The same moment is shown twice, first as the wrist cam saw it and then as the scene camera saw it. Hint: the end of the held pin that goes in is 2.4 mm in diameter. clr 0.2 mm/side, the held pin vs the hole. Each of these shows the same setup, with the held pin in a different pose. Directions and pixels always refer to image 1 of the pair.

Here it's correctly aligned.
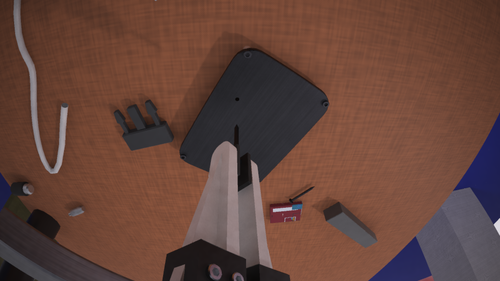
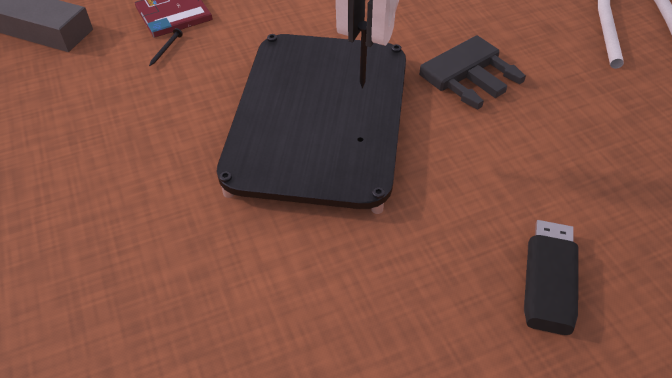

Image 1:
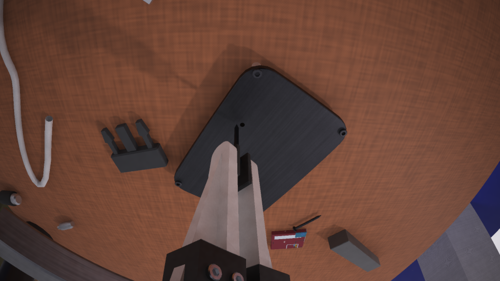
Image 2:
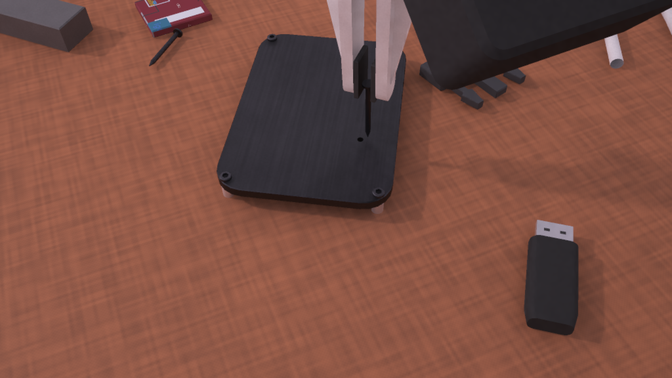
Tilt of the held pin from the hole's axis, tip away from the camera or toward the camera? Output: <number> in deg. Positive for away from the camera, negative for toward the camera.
-1
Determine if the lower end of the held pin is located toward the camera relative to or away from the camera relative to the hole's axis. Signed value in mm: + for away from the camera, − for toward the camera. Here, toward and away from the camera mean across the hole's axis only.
-0.9
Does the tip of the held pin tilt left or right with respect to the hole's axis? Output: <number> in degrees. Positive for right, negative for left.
-1
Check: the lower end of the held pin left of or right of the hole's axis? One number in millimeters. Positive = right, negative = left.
-3.1
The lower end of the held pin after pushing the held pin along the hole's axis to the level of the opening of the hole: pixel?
[236, 123]
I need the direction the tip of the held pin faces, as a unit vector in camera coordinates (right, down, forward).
[-0.03, -0.60, 0.80]
